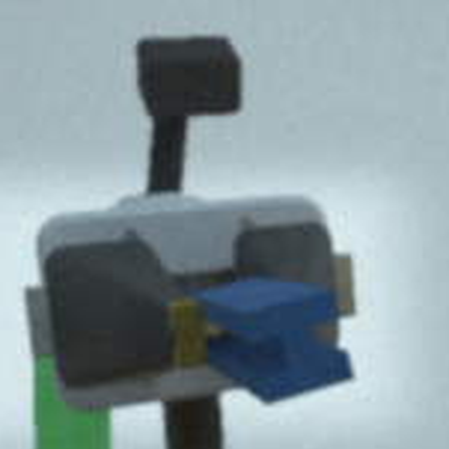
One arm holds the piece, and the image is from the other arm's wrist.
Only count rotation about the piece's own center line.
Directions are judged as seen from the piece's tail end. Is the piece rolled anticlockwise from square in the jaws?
No

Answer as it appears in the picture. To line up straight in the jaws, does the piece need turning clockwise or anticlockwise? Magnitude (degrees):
Clockwise, 8 degrees

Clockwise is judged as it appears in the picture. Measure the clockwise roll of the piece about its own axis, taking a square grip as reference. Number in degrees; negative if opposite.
-8
